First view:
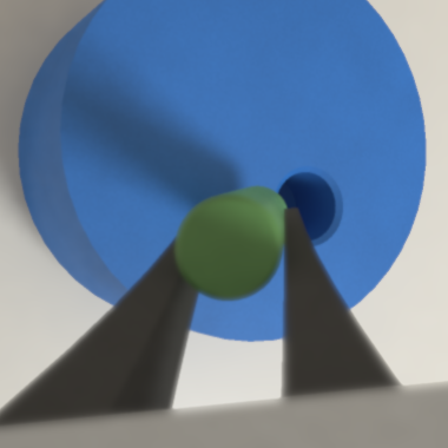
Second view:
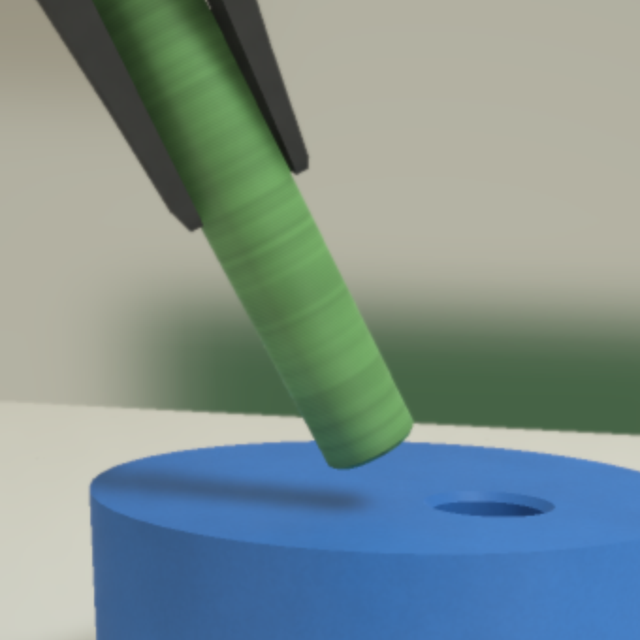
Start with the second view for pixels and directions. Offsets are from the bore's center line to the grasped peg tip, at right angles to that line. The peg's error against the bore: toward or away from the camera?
Toward
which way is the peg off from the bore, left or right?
left
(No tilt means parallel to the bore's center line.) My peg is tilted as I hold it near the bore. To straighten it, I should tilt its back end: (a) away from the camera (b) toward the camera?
a
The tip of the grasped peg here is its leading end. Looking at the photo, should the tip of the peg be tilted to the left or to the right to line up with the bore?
To the left.
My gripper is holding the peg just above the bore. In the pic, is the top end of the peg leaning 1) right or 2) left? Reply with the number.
2
